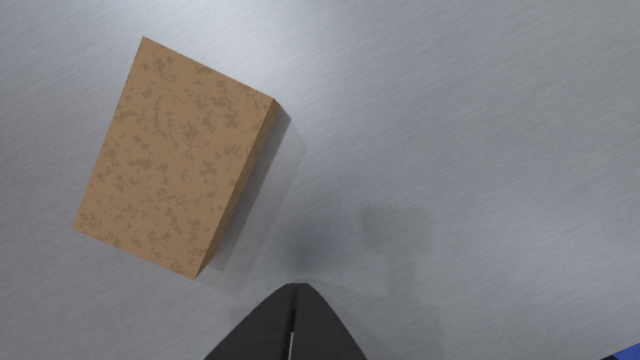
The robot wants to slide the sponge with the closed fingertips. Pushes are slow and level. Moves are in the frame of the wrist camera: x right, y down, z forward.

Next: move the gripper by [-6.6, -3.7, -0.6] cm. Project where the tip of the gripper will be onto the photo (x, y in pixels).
[167, 225]

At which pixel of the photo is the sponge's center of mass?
[182, 162]

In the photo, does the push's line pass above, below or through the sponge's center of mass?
Below it

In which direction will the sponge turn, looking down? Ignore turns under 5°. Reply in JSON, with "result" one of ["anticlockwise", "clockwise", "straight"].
{"result": "clockwise"}
